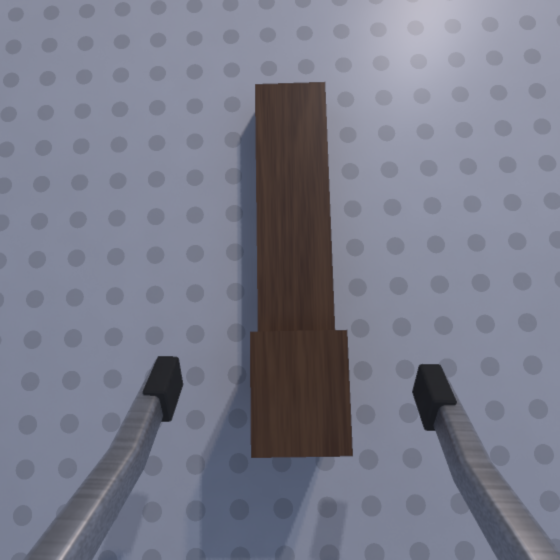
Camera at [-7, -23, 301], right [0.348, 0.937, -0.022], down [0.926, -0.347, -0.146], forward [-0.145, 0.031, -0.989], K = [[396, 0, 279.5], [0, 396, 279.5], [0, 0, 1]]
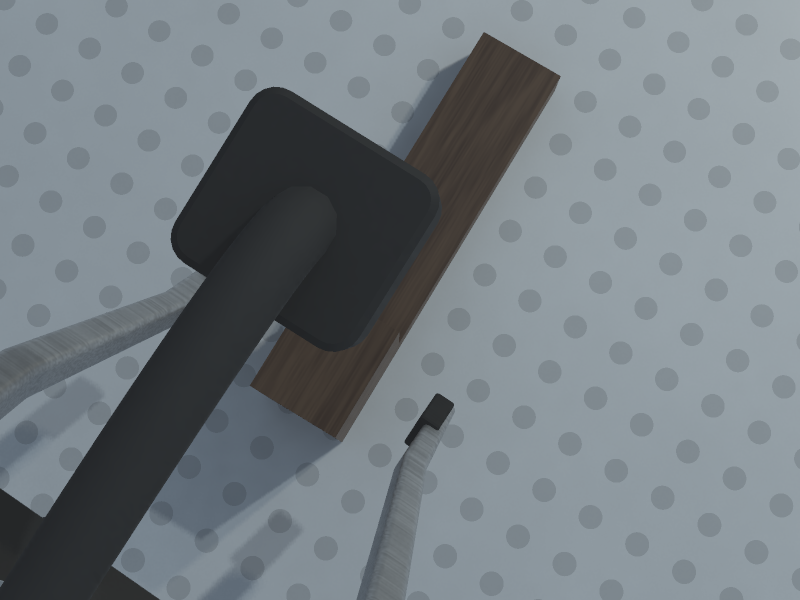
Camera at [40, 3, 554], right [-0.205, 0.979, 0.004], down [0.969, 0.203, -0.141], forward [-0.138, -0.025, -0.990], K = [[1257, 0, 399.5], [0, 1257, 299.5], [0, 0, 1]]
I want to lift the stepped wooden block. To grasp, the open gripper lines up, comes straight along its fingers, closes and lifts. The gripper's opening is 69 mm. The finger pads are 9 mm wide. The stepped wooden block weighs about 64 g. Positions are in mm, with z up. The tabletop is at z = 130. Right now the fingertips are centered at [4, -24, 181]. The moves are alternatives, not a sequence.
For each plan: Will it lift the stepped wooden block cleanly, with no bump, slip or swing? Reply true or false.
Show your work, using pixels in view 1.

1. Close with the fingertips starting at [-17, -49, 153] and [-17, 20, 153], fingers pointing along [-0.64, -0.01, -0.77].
Open fingertips: [214, 337] and [386, 271]
Their height above the table: 23 mm
Way in: clear.
The fingers overlap it by 37 mm from their tips.
Width at the pads: 28 mm
Once gripped, the pads press on it about 10° from head-on.
Weight: about 64 g
Center of mass: [295, 289]
The pads can hold that.
Answer: true

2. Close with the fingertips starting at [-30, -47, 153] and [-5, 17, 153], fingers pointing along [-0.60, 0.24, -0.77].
Open fingertips: [205, 301] and [390, 306]
Their height above the table: 23 mm
Way in: clear.
The fingers overlap it by 37 mm from their tips.
Width at the pads: 29 mm
Once gripped, the pads press on it head-on.
Weight: about 64 g
Center of mass: [295, 289]
The pads can hold that.
Answer: true

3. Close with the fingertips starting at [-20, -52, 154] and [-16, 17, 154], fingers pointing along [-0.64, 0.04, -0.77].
Open fingertips: [202, 331] and [379, 277]
Their height above the table: 24 mm
Way in: clear.
The fingers overlap it by 36 mm from their tips.
Width at the pads: 28 mm
Once gripped, the pads press on it about 10° from head-on.
Weight: about 64 g
Center of mass: [295, 289]
The pads can hold that.
Answer: true

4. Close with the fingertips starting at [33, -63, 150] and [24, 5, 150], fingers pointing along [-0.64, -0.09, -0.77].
Open fingertips: [222, 482] and [388, 389]
Their height above the table: 20 mm
Way in: clear.
The fingers overlap it by 12 mm from their tips.
They only catch its edge, so the first finger pushes it aside.
Answer: false

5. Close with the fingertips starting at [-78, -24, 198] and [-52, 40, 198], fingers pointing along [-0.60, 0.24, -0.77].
Open fingertips: [196, 101] and [443, 104]
Their height above the table: 68 mm
Way in: clear.
Between the pads: nothing. They close 56 mm to the side of it.
Answer: false
